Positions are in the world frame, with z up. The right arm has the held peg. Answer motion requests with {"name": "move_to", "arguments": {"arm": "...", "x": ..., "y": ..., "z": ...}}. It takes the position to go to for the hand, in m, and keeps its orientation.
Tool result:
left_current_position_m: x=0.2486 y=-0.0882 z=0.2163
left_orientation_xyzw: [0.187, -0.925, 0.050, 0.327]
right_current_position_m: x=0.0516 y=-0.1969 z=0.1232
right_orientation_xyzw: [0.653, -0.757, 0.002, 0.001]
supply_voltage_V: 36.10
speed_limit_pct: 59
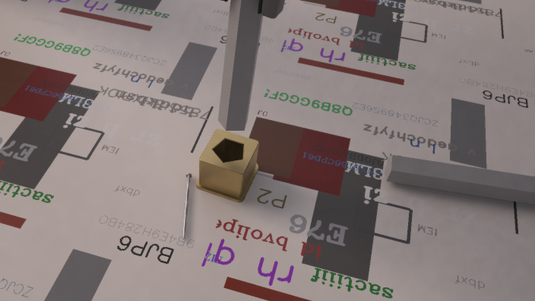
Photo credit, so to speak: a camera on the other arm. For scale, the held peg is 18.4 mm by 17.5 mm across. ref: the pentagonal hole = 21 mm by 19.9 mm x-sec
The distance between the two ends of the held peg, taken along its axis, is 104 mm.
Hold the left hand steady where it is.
{"name": "move_to", "arguments": {"arm": "left", "x": 0.2486, "y": -0.0882, "z": 0.2163}}

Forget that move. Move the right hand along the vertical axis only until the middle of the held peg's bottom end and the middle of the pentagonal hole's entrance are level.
{"name": "move_to", "arguments": {"arm": "right", "x": 0.0516, "y": -0.1969, "z": 0.1018}}
